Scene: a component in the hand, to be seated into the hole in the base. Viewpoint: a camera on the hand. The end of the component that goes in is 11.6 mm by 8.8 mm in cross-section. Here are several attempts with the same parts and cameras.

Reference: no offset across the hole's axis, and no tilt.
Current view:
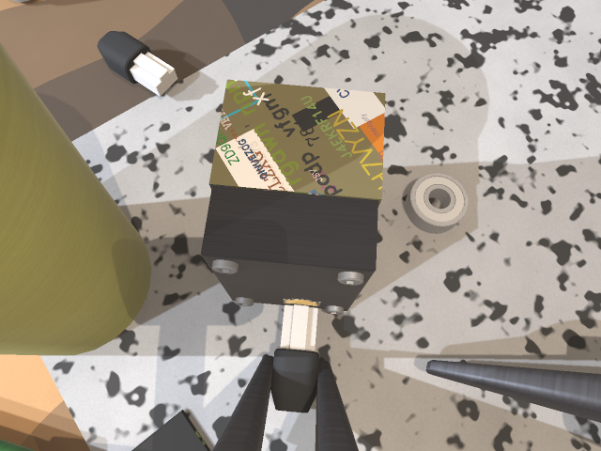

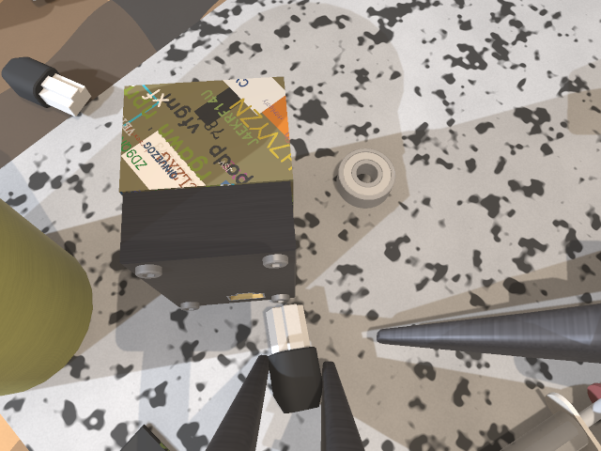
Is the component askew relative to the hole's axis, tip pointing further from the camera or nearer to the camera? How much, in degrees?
0.0 degrees
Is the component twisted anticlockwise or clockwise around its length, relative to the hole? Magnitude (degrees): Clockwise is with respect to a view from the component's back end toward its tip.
22.6 degrees clockwise
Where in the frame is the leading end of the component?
[284, 308]
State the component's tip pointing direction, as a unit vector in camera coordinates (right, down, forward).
[-0.18, -0.93, 0.32]

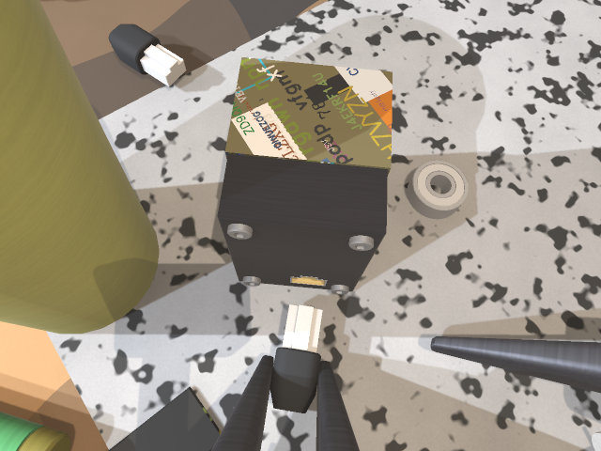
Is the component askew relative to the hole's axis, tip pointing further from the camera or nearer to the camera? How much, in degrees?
1.9 degrees nearer
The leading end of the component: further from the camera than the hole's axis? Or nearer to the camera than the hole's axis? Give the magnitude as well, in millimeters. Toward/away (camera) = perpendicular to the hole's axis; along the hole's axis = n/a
0.0 mm
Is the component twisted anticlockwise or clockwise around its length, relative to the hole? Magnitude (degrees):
0.2 degrees clockwise
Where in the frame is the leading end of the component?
[305, 308]
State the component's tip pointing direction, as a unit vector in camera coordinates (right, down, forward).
[0.16, -0.93, 0.34]

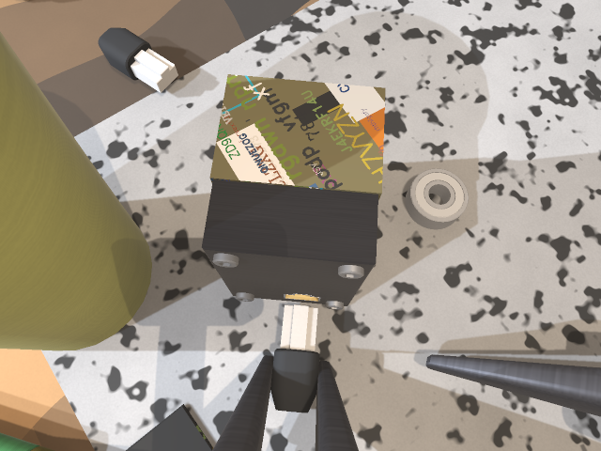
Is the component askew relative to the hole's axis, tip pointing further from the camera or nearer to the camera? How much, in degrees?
0.0 degrees
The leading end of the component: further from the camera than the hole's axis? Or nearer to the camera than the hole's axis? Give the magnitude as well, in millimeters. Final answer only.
0.0 mm
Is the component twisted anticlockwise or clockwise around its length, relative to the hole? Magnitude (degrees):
0.0 degrees
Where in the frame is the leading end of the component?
[301, 307]
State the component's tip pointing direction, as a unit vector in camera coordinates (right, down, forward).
[0.09, -0.94, 0.33]

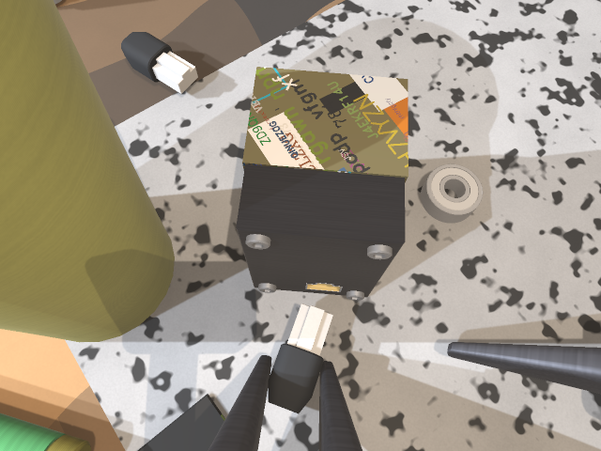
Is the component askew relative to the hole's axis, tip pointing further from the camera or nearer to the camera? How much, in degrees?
1.0 degrees further
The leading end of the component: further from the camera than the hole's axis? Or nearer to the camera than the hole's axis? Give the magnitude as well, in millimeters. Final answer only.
0.5 mm nearer
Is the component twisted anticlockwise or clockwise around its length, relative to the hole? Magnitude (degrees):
0.0 degrees
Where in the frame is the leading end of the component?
[316, 310]
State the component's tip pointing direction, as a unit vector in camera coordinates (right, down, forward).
[0.33, -0.87, 0.36]

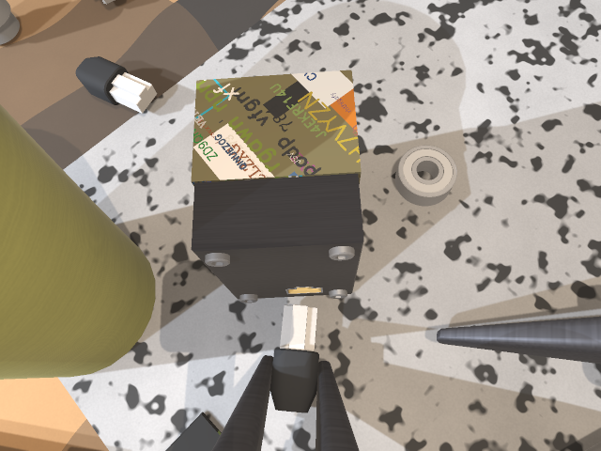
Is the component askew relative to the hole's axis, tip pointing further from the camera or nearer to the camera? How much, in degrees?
0.8 degrees nearer
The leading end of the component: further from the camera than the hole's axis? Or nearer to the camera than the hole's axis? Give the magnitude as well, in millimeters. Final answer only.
0.3 mm further
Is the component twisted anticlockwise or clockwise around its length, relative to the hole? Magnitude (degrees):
1.2 degrees clockwise
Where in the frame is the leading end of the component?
[301, 307]
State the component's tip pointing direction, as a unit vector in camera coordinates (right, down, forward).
[0.09, -0.94, 0.33]

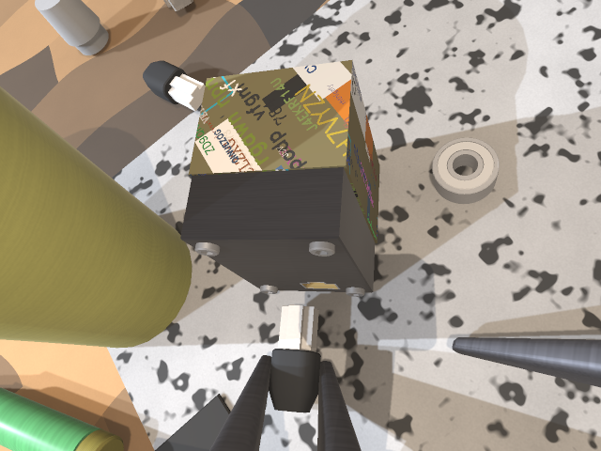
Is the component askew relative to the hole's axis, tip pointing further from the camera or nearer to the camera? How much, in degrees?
0.1 degrees further
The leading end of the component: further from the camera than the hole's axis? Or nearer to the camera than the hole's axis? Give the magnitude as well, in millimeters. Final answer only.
2.0 mm further
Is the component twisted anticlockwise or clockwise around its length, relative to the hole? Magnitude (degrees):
0.8 degrees anticlockwise
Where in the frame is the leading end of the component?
[300, 307]
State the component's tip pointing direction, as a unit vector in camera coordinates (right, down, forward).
[0.08, -0.94, 0.33]

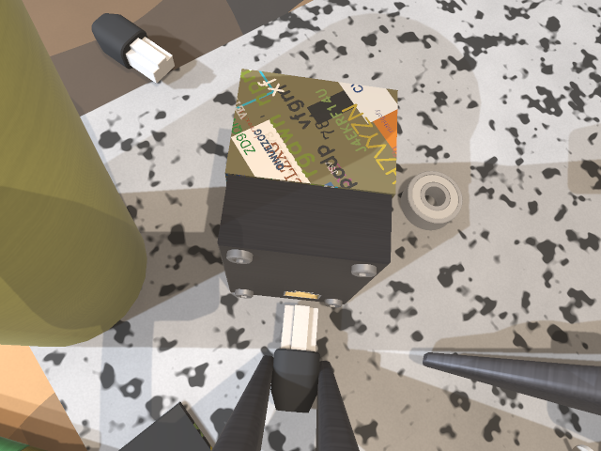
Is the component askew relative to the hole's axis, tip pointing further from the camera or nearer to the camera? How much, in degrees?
0.0 degrees
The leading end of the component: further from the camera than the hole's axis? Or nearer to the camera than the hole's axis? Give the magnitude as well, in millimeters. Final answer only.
0.1 mm nearer
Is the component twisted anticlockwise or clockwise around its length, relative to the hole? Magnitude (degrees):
0.0 degrees
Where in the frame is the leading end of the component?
[300, 307]
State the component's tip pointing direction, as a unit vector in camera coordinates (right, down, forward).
[0.08, -0.94, 0.33]
